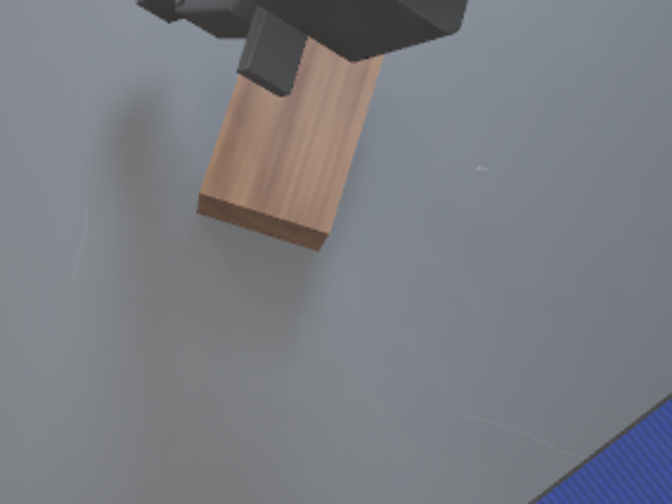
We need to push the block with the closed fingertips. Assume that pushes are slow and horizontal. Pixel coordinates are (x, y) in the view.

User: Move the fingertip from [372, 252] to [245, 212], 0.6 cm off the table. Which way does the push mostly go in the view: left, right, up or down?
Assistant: left

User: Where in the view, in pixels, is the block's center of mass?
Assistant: [289, 132]

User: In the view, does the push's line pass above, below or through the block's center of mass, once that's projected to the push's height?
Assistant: Below it

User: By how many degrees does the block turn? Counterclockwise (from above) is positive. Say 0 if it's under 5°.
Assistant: -37
